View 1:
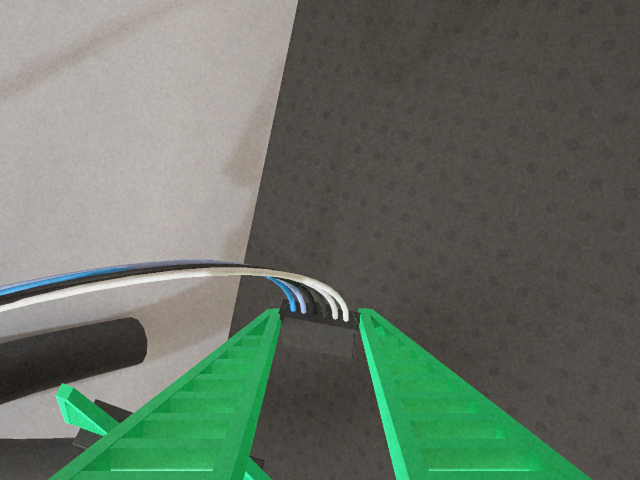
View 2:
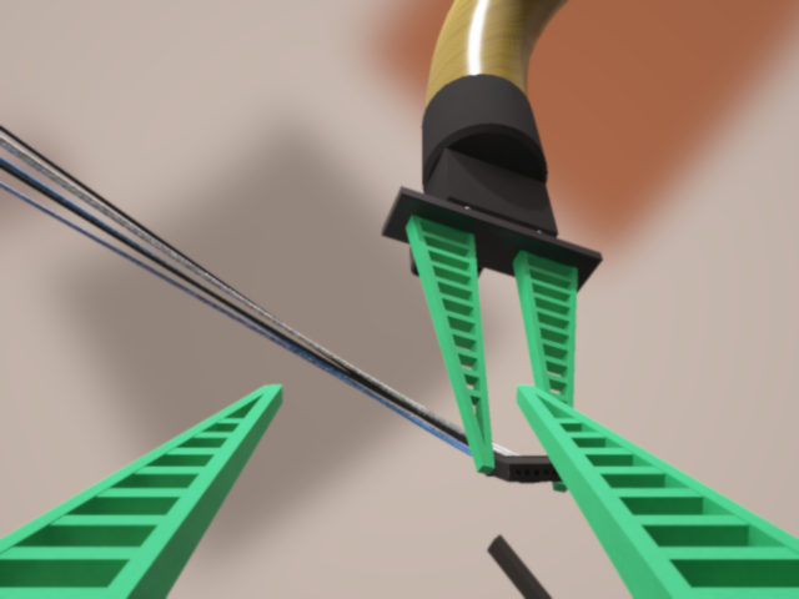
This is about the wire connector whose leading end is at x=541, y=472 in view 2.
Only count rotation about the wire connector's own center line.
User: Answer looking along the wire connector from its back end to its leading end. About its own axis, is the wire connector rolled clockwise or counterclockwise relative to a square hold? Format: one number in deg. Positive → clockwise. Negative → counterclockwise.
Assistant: 13
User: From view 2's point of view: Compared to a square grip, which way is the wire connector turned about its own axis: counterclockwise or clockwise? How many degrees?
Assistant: Counterclockwise, 13°
